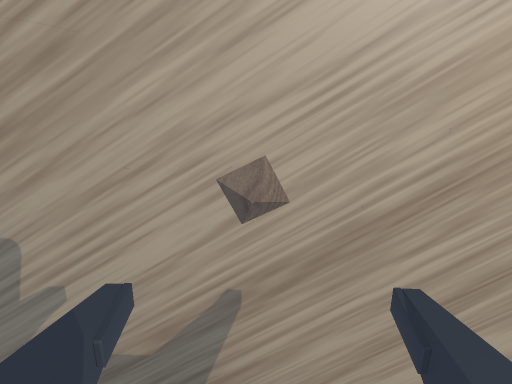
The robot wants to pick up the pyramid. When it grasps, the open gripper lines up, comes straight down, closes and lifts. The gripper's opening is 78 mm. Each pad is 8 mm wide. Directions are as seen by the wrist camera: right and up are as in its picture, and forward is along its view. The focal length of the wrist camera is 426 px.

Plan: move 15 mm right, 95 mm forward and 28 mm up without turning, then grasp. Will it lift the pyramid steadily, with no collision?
No

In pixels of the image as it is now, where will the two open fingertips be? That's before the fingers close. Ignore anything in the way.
(214, 197) and (363, 199)

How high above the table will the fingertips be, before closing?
9 mm
